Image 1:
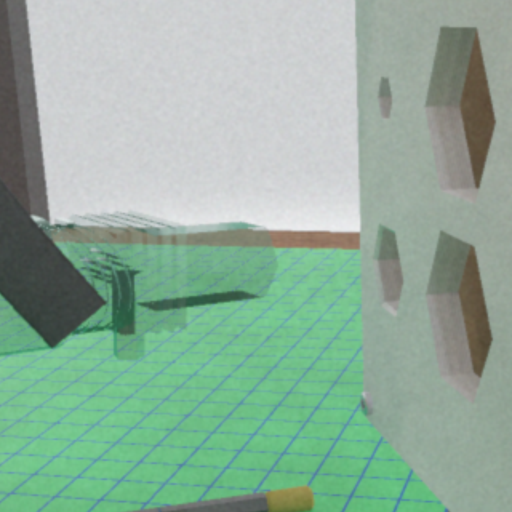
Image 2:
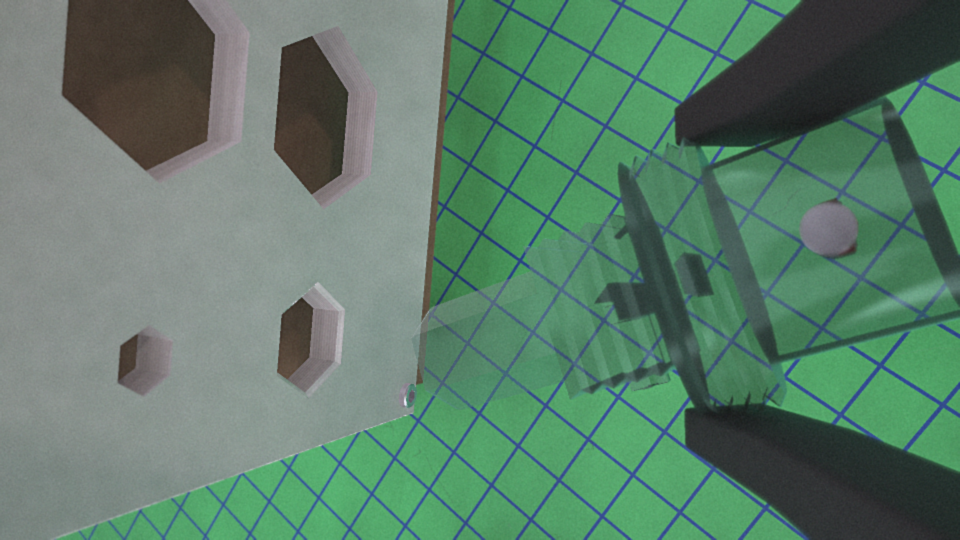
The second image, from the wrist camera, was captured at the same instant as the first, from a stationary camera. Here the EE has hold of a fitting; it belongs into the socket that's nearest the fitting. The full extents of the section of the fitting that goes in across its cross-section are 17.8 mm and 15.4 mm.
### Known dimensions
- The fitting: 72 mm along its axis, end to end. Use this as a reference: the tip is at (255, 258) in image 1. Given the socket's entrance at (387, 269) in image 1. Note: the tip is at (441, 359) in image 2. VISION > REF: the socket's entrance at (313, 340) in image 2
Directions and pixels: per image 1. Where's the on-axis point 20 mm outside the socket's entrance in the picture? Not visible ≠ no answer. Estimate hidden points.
(302, 277)

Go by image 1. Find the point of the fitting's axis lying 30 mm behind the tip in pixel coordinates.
(133, 271)

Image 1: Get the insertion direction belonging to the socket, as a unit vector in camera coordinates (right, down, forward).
[0.95, -0.11, 0.28]

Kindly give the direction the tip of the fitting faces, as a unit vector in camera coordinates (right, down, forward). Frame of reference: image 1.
[0.75, -0.15, 0.64]

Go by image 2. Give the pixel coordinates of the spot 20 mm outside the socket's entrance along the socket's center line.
(402, 354)

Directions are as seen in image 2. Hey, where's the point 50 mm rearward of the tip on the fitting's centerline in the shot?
(743, 263)

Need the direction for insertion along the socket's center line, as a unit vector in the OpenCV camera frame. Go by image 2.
[-0.91, -0.09, 0.41]

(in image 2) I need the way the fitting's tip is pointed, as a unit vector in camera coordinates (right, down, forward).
[-0.84, 0.32, 0.45]

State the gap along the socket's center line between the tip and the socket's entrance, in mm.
30.5 mm

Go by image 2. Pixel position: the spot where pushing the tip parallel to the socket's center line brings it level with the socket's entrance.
(295, 336)

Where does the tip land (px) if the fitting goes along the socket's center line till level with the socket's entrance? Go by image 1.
(388, 247)

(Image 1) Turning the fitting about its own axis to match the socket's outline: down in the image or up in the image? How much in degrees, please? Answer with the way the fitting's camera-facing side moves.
0 deg

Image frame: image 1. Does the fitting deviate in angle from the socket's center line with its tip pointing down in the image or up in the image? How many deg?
up, 1 deg

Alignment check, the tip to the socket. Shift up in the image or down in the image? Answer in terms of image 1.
down

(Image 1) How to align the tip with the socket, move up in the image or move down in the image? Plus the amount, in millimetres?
down, 4.9 mm

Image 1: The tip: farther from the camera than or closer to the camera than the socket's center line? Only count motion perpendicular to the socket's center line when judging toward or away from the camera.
closer

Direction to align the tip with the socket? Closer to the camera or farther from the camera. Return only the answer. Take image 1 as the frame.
farther

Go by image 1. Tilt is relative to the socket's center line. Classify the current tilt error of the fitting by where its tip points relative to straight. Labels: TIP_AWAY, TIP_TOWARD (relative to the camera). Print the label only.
TIP_AWAY

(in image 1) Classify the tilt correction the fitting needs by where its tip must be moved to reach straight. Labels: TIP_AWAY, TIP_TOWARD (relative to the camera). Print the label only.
TIP_TOWARD

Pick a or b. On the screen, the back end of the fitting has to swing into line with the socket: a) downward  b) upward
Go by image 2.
a

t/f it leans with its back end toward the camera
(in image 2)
true

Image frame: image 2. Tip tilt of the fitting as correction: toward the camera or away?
As correction, the tip should be tilted 8° toward the camera.
